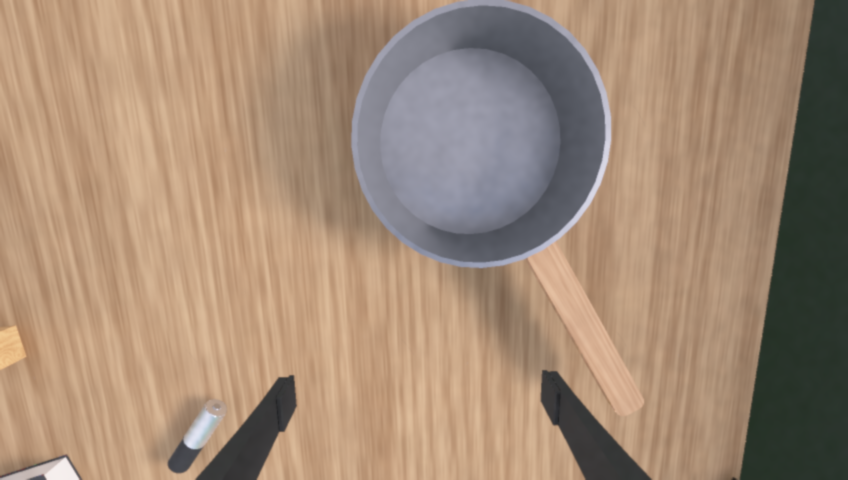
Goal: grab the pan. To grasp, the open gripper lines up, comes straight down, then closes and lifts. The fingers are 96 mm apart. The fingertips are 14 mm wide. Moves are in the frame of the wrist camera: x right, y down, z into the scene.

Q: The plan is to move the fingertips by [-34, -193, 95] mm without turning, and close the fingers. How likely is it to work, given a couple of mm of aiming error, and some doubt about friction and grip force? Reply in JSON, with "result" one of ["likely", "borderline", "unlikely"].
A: {"result": "unlikely"}
